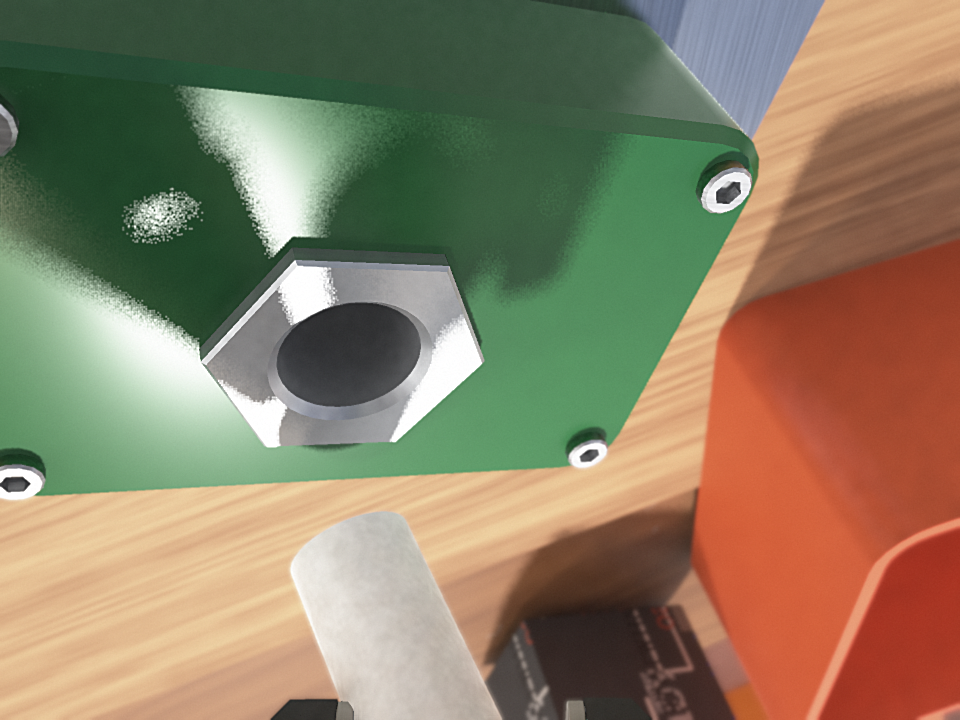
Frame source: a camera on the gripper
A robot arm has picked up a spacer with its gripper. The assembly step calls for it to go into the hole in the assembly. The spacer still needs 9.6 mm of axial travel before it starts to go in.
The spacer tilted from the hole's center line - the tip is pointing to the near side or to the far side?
near side
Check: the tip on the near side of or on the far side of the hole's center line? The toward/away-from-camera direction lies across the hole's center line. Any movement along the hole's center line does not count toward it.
far side
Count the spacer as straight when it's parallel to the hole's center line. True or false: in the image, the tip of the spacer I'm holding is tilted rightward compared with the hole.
False
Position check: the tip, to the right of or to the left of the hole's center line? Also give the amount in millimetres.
left, 4.4 mm
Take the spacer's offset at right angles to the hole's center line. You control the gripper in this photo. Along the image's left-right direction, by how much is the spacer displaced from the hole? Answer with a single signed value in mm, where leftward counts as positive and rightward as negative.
+4.4 mm
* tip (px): (350, 548)
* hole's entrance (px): (352, 364)
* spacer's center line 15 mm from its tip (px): (407, 679)
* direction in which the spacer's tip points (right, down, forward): [-0.44, -0.73, 0.53]
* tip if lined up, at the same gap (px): (371, 438)
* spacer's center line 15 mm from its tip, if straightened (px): (378, 682)
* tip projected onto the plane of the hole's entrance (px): (334, 476)
